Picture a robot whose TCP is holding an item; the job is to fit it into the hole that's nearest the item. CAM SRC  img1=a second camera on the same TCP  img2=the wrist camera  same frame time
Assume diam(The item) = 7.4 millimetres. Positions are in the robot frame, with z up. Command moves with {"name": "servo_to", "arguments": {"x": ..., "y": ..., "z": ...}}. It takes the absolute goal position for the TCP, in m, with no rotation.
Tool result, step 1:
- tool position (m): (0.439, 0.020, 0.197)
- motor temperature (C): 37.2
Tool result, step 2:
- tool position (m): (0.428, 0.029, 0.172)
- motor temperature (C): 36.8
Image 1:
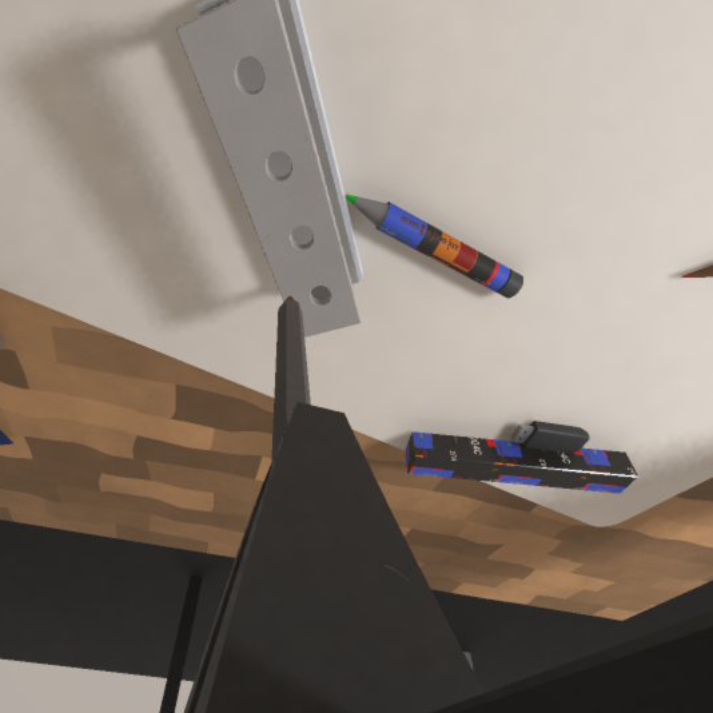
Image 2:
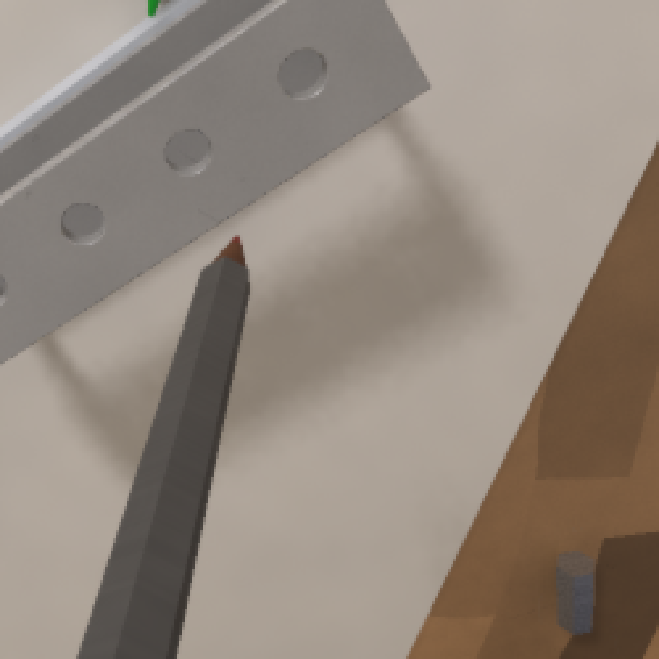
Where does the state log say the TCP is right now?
(0.428, 0.029, 0.172)
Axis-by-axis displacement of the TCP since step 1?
(-0.011, 0.009, -0.025)
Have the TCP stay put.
{"name": "servo_to", "arguments": {"x": 0.428, "y": 0.029, "z": 0.172}}
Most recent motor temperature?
36.8 C
